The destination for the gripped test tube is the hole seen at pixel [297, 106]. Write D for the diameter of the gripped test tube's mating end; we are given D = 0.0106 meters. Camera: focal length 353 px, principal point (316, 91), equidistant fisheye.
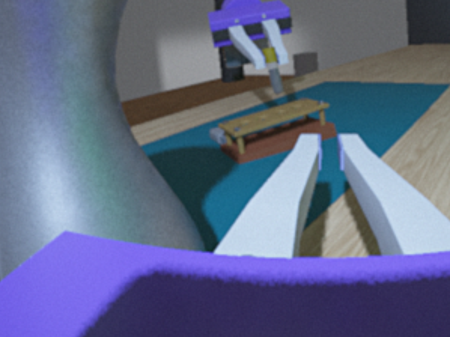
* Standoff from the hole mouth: 12.6 mm

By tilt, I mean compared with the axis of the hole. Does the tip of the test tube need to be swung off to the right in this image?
No.
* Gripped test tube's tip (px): (279, 94)

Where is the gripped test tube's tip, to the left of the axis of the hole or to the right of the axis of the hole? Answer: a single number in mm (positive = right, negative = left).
-15.4
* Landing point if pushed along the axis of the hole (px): (281, 107)

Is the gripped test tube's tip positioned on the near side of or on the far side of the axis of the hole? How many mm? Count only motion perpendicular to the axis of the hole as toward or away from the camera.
Can't tell exactly from this view: probably between 11.0 mm to the near side and 12.0 mm to the far side. A closer look or another angle would help.
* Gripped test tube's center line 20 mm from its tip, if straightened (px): (276, 74)
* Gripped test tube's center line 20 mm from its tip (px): (274, 74)
